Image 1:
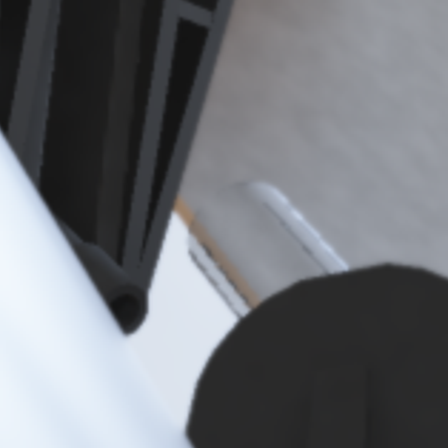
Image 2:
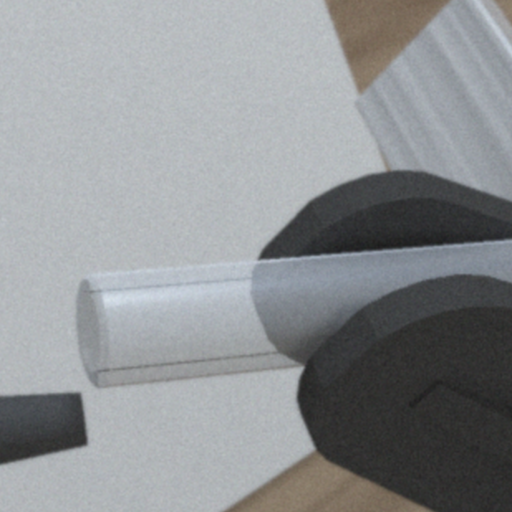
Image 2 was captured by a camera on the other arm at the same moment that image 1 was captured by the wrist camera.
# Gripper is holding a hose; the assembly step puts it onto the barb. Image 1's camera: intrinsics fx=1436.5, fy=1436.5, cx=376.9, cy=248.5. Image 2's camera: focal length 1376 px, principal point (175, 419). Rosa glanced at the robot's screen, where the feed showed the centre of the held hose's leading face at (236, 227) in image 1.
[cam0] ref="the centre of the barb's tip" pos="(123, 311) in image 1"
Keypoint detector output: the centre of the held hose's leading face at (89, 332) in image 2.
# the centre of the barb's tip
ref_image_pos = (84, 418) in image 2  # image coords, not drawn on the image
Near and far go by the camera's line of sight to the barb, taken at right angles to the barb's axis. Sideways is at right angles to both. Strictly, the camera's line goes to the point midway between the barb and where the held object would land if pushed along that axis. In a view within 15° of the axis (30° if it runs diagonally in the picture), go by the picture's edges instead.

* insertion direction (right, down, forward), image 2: [-0.99, 0.13, -0.10]
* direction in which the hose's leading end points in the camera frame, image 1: [-0.50, -0.52, 0.69]
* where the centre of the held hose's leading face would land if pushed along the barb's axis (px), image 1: (229, 223)
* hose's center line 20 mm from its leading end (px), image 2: (350, 307)
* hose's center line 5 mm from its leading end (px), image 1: (267, 264)
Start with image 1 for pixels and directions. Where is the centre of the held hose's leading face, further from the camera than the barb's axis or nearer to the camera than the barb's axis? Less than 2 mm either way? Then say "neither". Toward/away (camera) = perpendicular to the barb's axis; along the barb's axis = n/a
further
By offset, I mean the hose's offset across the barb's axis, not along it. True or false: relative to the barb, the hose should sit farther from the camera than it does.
False
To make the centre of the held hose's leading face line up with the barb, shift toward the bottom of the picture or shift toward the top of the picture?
down
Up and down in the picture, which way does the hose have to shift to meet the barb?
Down
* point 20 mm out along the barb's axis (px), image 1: (279, 435)
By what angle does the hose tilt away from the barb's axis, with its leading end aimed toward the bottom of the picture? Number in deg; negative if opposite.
-12
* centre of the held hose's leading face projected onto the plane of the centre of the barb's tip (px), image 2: (76, 333)
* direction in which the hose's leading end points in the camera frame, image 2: [-0.95, 0.11, -0.30]
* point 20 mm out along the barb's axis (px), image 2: (342, 383)
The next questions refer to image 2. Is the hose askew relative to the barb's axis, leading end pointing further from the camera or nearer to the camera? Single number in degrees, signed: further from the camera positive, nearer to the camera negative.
-12
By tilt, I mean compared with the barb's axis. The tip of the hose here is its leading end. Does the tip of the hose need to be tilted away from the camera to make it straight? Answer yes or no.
yes
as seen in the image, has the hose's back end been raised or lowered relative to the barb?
it's been lowered.
